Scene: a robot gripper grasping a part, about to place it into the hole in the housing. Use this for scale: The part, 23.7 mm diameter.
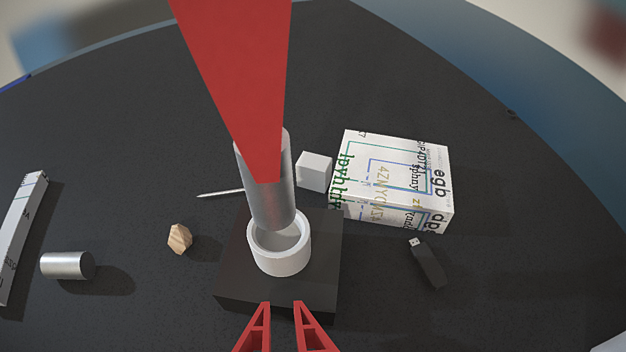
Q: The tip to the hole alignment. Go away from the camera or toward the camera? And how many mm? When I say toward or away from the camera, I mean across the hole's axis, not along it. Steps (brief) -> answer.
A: Tip at [274, 212], hole at [278, 229]
Gap along the axis ≈ 16.3 mm
Pushed straight in, it lands at [277, 229]
Its miss has a component of 0.3 px away from the camera
Scale that way ≈ 1.43 px/mm
Offset = 0.3 / 1.43 = 0.2 mm
Answer: Toward, 0.2 mm
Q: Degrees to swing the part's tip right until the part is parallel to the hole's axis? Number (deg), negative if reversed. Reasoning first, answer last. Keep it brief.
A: Tip at [274, 212]
20 mm back along its center line: [269, 188]
If it were straight, that would be at [269, 188]
The difference has a component of 0.0 px right
At about 2.05 px/mm, that's 0.0 / 2.05 = 0.0 mm
Its back end leans asin(0.0 / 20) = 0° that way
Answer: 0
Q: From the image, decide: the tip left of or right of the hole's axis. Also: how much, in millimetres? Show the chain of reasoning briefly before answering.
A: Tip at [274, 212], hole at [278, 229]
Gap along the axis ≈ 16.3 mm
Pushed straight in, it lands at [277, 229]
Its miss has a component of 0.8 px left
Scale that way ≈ 1.72 px/mm
Offset = 0.8 / 1.72 = 0.5 mm
Answer: Left, 0.5 mm
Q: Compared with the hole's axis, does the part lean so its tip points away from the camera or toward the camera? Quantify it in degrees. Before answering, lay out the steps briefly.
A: If it were straight, the part would be seen about 37° from end-on
It's seen about 37° from end-on
Its back end leans 37 - 37 = 0°
Answer: 0 deg
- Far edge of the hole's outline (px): [274, 211]
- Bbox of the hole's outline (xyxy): [254, 210, 301, 250]
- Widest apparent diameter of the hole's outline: 47 px
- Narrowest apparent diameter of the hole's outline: 39 px
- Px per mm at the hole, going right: 1.7
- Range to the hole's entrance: 17.7 cm
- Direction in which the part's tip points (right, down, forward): [0.01, 0.68, 0.73]
